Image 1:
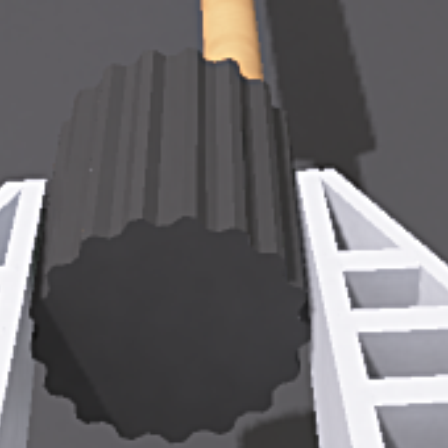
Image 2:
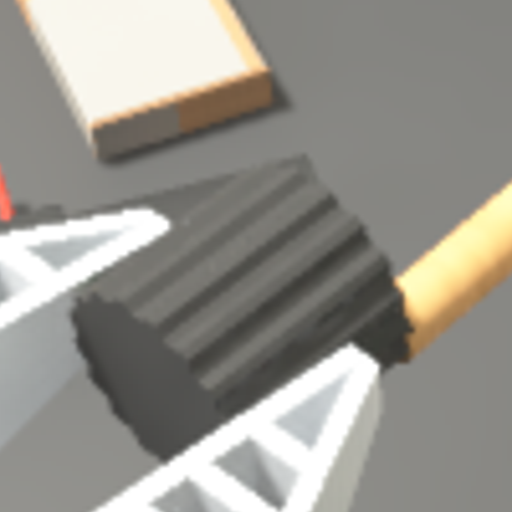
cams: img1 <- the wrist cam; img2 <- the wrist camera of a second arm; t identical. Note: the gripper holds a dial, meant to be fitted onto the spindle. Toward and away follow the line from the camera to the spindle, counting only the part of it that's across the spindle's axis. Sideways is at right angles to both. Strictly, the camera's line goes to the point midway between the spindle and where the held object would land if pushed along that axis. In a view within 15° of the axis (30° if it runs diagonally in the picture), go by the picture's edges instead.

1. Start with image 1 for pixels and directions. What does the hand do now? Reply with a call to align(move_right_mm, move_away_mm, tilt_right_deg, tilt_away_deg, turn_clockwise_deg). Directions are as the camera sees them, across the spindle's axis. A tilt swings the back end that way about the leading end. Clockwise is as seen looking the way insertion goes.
align(6.6, 6.1, 2, 0, 0)
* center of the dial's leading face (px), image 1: (176, 148)
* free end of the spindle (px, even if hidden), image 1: (243, 190)
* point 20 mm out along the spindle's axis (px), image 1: (258, 360)
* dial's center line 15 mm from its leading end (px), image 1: (172, 266)
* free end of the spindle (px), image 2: (386, 335)
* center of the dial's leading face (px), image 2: (326, 263)
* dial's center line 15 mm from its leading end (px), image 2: (210, 353)
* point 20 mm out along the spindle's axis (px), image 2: (237, 461)
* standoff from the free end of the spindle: 0.4 mm
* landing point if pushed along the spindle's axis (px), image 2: (329, 261)
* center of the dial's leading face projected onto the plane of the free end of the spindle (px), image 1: (176, 145)
